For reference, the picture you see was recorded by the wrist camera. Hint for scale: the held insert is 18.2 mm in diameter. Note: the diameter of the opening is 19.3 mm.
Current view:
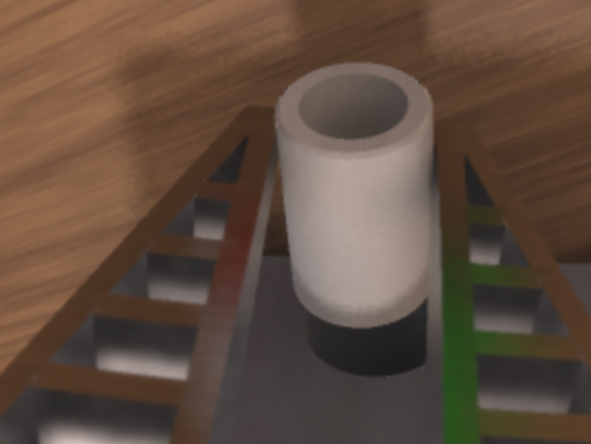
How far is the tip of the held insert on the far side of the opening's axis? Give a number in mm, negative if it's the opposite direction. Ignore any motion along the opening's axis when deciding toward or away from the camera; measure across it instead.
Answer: -0.5
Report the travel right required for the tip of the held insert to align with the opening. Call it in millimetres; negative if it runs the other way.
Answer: 1.7
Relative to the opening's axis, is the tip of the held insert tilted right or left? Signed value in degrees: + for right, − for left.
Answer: 1
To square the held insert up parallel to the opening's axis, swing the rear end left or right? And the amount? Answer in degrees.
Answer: 1° right
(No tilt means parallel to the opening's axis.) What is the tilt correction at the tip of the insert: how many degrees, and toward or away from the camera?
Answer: 7° toward the camera
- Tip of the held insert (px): (363, 275)
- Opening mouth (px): (377, 327)
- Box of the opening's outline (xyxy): [306, 283, 447, 376]
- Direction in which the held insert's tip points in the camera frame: [0.09, 0.81, 0.57]
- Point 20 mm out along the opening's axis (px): (374, 207)
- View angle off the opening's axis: 49°
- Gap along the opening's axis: 9.5 mm
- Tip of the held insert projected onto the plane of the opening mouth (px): (364, 330)
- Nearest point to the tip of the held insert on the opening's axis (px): (376, 273)
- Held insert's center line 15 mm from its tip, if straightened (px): (360, 179)
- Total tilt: 7°
